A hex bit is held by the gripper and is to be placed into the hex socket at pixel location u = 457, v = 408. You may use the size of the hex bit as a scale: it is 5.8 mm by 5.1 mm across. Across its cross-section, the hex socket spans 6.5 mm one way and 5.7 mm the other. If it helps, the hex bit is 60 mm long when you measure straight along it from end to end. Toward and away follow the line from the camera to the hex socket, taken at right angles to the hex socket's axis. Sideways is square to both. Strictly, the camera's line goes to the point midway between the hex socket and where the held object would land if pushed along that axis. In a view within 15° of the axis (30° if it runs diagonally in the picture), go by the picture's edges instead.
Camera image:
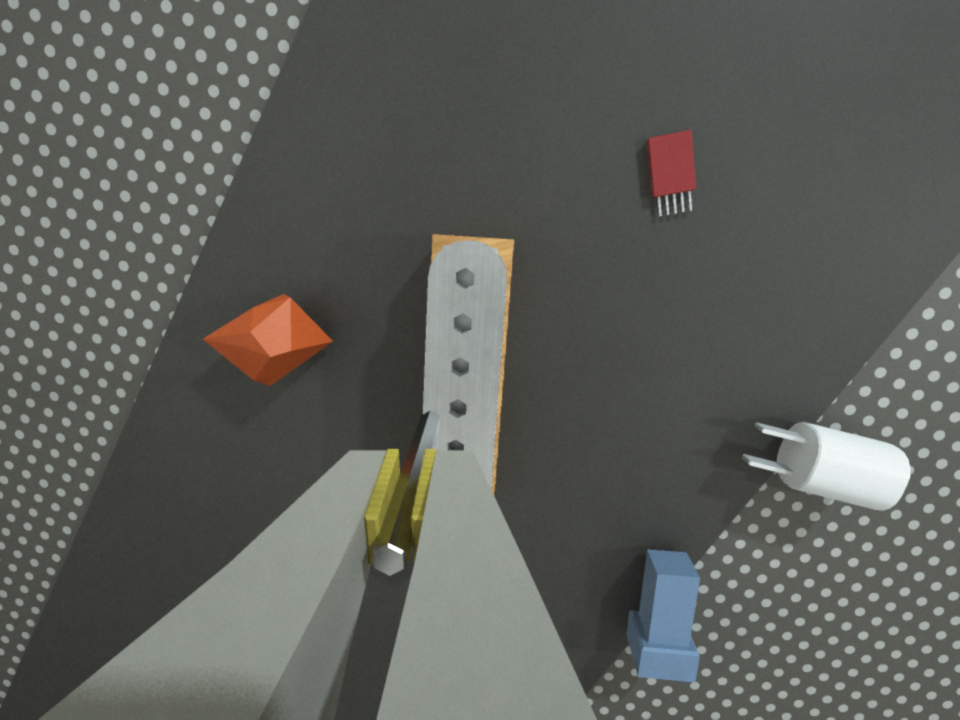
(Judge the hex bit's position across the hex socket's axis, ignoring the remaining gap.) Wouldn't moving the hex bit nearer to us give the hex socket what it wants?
No
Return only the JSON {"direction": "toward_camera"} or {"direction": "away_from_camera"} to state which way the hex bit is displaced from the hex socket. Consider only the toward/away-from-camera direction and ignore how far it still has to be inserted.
{"direction": "toward_camera"}
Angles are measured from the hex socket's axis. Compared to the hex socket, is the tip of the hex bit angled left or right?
Left.
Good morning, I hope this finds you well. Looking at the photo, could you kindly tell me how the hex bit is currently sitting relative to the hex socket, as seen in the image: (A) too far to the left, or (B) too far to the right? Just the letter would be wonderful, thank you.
A
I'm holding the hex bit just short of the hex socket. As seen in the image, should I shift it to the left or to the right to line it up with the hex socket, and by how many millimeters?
To the right, 6.0 mm
